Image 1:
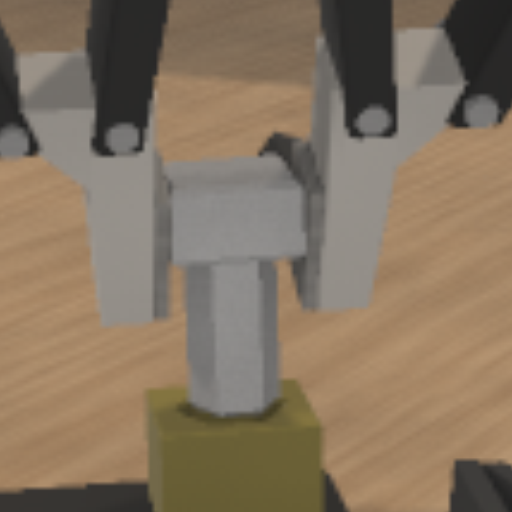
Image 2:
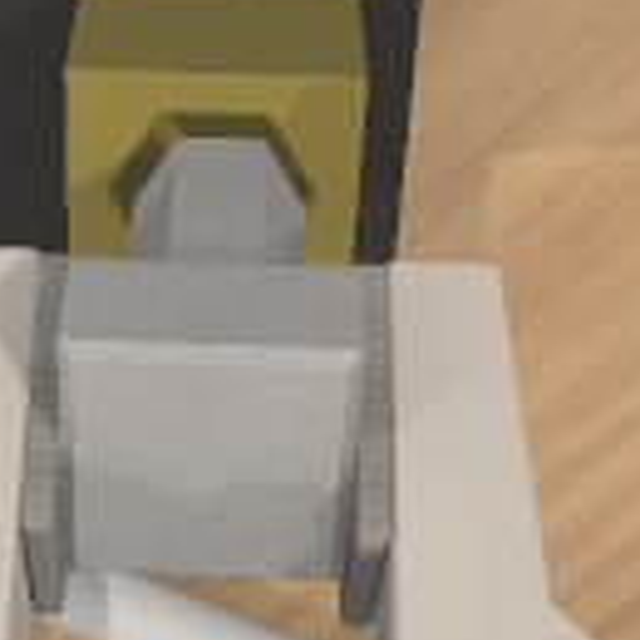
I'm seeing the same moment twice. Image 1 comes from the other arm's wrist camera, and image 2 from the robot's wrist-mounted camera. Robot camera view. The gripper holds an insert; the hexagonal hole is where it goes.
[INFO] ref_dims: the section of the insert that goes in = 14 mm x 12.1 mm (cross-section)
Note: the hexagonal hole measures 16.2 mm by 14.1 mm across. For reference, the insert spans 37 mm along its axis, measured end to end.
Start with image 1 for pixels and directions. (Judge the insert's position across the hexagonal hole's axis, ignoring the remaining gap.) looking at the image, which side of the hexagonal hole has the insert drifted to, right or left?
right
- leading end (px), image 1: (235, 404)
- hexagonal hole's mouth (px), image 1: (231, 405)
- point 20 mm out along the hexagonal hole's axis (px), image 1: (227, 281)
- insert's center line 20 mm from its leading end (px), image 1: (230, 280)
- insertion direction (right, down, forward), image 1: [0.05, 0.95, 0.31]
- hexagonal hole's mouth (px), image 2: (211, 195)
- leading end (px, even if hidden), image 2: (219, 198)
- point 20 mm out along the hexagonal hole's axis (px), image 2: (206, 330)
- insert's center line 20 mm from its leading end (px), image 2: (212, 332)
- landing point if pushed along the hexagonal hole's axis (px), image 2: (219, 197)
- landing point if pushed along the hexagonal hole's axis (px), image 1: (235, 405)
